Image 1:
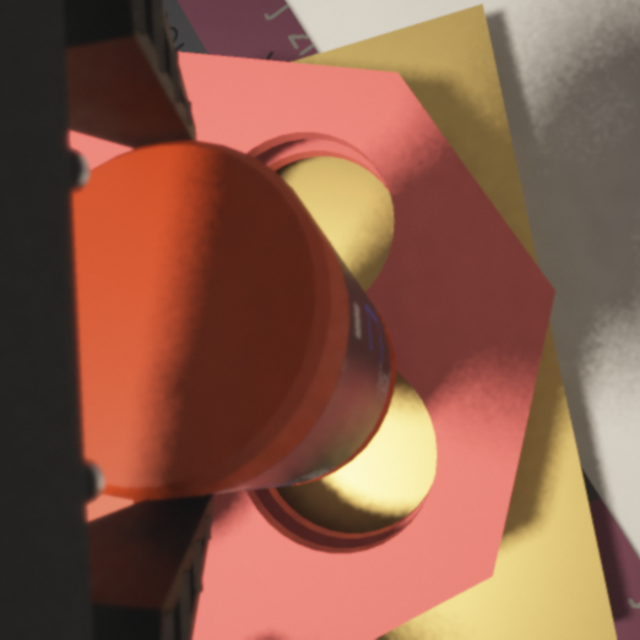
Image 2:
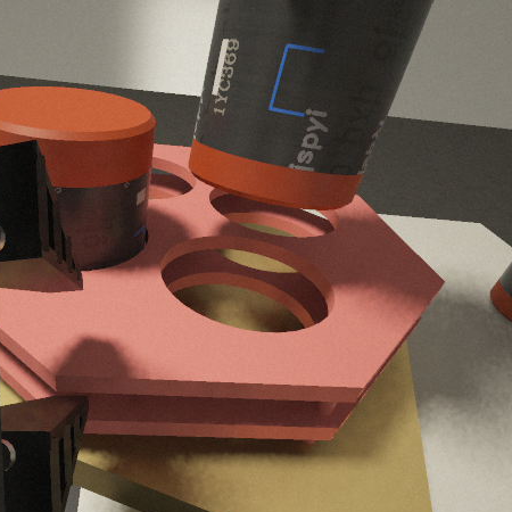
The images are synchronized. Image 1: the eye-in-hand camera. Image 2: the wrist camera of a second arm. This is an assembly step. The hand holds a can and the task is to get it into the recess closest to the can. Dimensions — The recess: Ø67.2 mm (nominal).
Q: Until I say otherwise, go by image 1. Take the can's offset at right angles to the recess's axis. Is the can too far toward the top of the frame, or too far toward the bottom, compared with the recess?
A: Too far toward the top
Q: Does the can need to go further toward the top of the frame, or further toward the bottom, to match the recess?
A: Further toward the bottom
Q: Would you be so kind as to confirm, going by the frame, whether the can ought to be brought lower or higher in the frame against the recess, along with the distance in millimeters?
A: Lower, 25.3 mm
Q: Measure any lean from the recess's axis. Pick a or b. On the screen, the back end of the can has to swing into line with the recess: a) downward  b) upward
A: a
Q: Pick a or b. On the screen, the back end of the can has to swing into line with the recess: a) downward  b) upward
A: a
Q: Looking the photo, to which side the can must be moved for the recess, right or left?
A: Right
